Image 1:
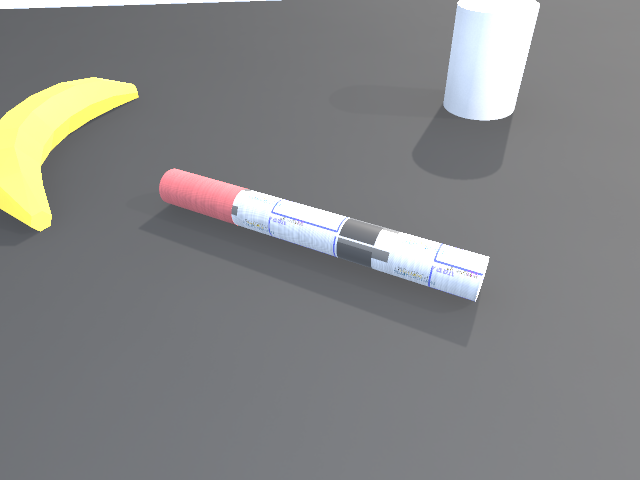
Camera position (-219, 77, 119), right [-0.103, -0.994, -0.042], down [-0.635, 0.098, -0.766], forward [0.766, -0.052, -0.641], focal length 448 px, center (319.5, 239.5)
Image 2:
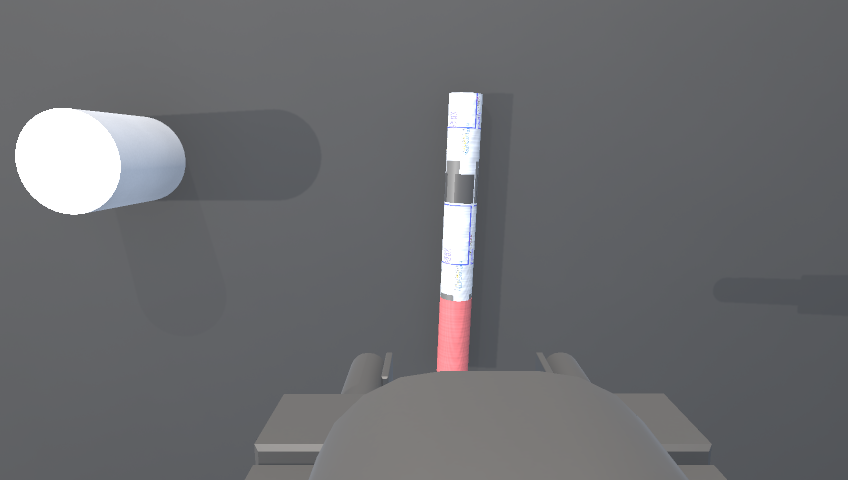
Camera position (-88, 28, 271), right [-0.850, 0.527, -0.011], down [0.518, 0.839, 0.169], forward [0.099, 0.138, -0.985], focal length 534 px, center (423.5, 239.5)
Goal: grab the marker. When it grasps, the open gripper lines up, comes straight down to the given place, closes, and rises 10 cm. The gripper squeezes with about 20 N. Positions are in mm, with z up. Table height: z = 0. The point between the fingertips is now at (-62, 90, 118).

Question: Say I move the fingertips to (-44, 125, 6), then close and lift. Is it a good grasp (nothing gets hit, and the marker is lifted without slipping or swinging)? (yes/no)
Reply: yes

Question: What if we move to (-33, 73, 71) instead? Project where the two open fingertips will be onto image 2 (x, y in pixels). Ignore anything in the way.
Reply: (316, 323) and (426, 323)

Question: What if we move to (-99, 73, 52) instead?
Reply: (457, 227) and (561, 226)

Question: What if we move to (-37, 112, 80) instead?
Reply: (376, 408) and (488, 408)

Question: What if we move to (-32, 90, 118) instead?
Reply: (309, 418) and (448, 418)

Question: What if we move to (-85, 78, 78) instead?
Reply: (435, 271) and (552, 270)

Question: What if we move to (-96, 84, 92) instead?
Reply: (471, 278) and (597, 278)

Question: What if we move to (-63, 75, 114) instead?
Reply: (371, 325) and (511, 325)

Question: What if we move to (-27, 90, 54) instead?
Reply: (332, 349) and (433, 349)
